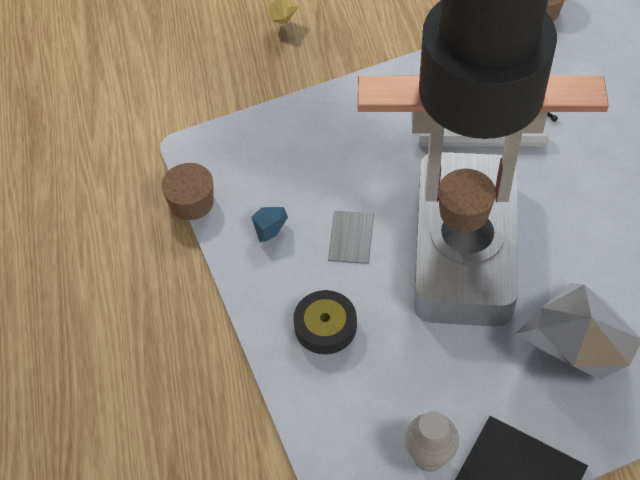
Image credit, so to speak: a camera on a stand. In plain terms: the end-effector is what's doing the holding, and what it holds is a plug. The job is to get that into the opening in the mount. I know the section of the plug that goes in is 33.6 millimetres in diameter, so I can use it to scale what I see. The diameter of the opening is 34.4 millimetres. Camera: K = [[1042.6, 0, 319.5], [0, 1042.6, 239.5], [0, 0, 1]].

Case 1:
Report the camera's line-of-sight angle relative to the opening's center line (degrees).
34.0
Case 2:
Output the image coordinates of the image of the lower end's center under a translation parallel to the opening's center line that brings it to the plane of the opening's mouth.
[461, 228]
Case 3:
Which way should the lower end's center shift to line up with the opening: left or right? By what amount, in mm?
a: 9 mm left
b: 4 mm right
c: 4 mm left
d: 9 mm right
b
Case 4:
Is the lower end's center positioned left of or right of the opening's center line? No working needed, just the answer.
left
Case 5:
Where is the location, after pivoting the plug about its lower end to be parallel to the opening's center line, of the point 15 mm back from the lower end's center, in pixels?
[466, 198]
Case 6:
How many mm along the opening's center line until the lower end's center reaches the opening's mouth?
18 mm
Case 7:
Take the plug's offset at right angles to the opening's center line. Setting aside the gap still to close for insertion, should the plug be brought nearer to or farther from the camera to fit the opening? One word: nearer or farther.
nearer
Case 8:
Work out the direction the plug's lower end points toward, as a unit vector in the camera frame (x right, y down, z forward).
[0.04, 0.55, 0.84]
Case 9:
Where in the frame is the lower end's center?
[464, 211]
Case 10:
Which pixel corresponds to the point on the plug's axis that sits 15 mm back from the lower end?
[466, 198]
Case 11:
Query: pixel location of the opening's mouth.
[467, 231]
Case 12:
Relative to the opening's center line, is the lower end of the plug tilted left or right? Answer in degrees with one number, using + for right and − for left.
0.0
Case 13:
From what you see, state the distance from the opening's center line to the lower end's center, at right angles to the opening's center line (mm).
4
